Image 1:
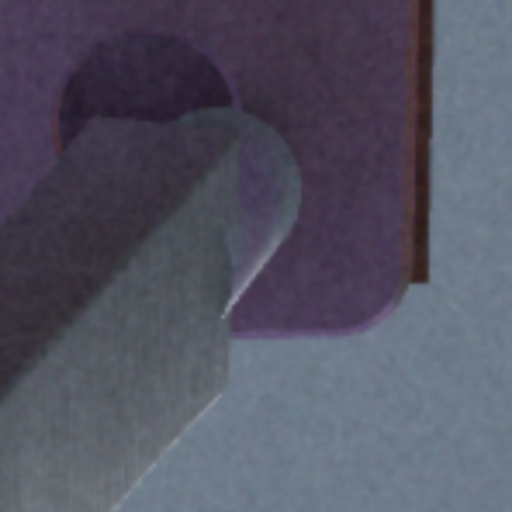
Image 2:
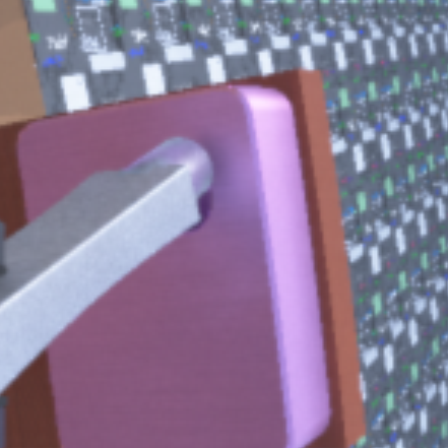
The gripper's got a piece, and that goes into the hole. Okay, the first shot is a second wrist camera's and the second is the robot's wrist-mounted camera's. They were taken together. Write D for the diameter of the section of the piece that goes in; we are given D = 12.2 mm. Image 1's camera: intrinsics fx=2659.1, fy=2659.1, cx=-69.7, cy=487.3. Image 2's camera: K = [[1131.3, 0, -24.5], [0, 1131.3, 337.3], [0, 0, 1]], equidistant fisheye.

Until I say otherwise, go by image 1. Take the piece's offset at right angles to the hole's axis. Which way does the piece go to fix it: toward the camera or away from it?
Toward the camera, 3.5 mm.
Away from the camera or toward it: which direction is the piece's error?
Away from the camera.
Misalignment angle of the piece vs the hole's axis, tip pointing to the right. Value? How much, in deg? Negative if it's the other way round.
15
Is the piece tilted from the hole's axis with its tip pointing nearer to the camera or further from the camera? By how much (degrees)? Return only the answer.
nearer, 1 degree
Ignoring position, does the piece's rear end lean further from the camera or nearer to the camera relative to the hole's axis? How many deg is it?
further, 1 degree
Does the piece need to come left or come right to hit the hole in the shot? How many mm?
Left, 6.0 mm
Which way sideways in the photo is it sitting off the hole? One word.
right
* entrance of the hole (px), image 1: (146, 123)
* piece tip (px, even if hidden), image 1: (223, 184)
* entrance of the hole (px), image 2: (178, 199)
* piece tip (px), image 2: (184, 167)
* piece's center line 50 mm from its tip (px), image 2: (57, 263)
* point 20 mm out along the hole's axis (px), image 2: (128, 206)
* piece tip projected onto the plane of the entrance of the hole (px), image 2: (191, 166)
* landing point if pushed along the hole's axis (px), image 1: (223, 171)
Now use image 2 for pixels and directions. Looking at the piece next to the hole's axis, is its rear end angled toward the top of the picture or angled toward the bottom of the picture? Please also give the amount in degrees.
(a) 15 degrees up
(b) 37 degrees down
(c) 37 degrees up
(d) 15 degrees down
d
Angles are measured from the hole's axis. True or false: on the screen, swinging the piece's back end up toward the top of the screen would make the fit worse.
False
